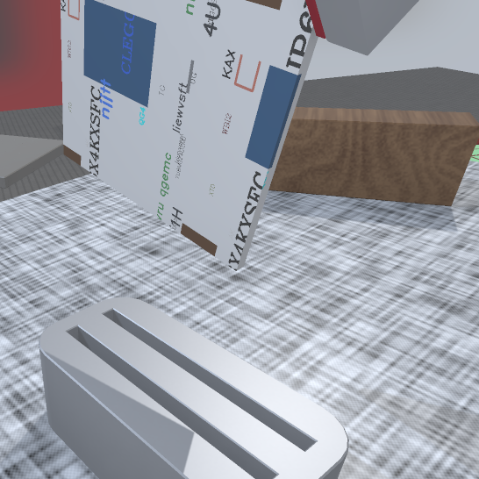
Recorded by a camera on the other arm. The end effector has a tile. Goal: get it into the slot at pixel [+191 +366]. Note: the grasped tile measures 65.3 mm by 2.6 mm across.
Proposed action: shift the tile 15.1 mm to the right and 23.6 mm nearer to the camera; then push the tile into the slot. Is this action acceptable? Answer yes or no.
No. Swing the tile's top 5° to the left and 11° further from the camera, pivoting on its lower end. Then make that move, and slide it straight in.
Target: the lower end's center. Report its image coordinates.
[141, 203]
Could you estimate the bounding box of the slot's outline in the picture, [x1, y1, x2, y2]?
[102, 308, 316, 450]
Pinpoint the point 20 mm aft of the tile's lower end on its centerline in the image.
[149, 130]
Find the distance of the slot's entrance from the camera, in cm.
13.1 cm
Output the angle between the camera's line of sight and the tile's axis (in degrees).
56
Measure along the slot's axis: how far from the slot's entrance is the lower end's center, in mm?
34.1 mm
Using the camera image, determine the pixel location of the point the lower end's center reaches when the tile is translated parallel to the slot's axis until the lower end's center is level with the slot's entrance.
[138, 311]
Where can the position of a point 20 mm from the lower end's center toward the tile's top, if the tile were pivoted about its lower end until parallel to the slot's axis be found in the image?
[143, 123]
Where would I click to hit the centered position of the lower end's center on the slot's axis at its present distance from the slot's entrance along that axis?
[203, 246]
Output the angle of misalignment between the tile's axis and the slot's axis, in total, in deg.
12
